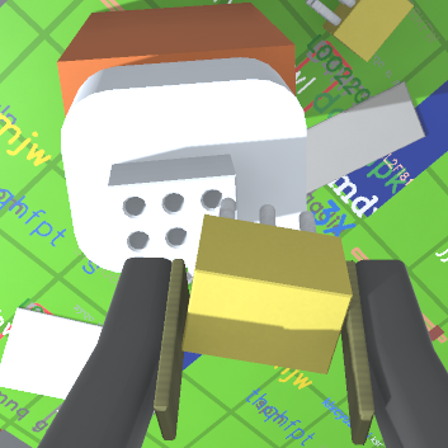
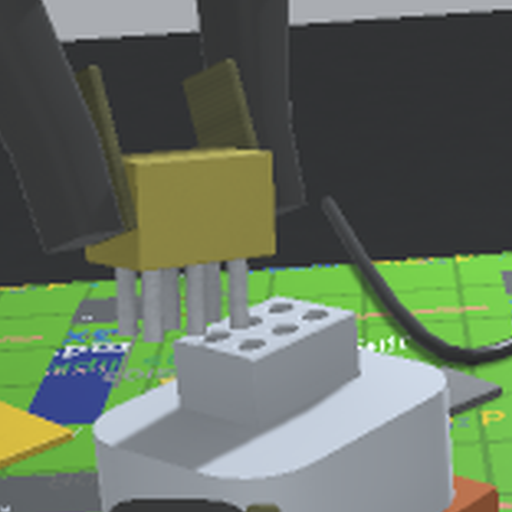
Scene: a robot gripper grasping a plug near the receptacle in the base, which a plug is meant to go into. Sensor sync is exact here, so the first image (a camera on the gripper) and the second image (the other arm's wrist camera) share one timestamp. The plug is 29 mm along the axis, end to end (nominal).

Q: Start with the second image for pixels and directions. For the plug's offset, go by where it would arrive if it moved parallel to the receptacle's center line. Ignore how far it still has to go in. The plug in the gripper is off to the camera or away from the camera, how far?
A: To the camera, 12 mm.
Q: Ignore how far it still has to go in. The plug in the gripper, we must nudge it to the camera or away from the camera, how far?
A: Away from the camera, 12 mm.
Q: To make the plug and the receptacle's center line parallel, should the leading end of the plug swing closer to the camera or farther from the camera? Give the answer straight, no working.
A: farther
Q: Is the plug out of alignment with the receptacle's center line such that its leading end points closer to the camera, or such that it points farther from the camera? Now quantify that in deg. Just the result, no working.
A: closer, 9°
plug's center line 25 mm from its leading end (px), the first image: [263, 309]
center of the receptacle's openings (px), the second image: [265, 325]
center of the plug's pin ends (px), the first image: [263, 227]
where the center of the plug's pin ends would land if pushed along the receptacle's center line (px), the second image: [186, 357]
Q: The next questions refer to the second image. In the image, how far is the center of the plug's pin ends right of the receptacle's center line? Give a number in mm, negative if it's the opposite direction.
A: -13
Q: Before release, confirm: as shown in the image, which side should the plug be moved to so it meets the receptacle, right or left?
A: Right
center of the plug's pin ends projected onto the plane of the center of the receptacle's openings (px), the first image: [260, 217]
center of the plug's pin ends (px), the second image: [184, 331]
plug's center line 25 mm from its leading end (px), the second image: [178, 177]
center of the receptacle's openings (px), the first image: [176, 220]
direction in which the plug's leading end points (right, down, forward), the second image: [0.03, 1.00, 0.09]
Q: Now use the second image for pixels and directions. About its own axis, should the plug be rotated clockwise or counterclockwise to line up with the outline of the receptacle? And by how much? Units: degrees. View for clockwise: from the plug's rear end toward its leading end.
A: counterclockwise, 12°
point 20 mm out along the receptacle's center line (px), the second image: [254, 212]
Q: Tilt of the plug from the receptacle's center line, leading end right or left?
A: left
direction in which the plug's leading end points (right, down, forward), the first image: [0.05, -0.43, 0.90]
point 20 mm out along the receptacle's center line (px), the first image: [178, 273]
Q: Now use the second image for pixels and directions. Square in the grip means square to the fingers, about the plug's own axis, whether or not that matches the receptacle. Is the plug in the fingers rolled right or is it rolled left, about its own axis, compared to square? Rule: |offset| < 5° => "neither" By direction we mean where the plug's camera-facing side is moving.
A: left
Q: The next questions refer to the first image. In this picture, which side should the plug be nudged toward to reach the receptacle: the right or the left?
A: It should be nudged toward the left.
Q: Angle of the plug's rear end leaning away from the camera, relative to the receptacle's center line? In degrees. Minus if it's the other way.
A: 3
